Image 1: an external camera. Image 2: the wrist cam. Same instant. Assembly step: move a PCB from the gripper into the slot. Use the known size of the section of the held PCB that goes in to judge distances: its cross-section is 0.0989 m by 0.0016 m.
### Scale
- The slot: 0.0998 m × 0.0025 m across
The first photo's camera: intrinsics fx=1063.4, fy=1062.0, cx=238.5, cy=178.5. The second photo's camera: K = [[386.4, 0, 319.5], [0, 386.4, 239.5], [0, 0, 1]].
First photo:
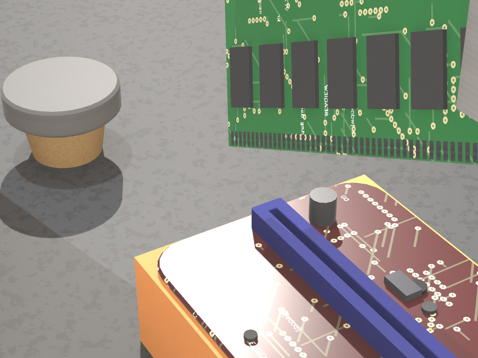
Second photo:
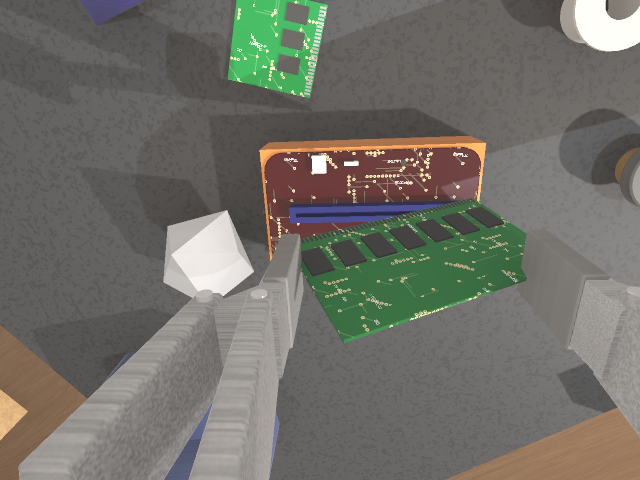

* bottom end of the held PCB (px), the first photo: x=346, y=154
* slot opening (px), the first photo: x=380, y=309
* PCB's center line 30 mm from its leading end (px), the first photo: x=344, y=14
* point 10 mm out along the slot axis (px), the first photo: x=383, y=278
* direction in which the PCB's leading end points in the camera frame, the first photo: [0.03, 1.00, 0.09]
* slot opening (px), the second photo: x=378, y=213
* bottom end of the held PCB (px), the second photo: x=386, y=219
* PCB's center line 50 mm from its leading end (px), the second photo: x=457, y=287
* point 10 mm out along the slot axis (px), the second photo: x=379, y=219
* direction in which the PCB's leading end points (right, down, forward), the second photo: [-0.39, -0.54, 0.75]
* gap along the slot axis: 50.9 mm
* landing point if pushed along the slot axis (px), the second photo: x=377, y=190
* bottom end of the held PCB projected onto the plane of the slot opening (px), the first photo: x=335, y=331

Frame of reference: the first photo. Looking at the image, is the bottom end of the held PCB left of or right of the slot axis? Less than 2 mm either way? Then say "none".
left

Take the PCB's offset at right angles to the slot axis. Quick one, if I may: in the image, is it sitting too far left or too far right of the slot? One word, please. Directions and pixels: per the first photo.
left

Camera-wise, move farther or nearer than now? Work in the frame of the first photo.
Farther

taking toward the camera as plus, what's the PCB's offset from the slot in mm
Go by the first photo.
+9.4 mm

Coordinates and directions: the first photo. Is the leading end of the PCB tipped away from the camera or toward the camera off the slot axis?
toward

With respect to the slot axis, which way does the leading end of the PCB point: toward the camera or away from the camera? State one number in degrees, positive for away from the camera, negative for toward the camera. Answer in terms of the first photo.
-29

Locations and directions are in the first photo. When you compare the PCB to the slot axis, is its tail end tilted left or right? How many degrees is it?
left, 5°
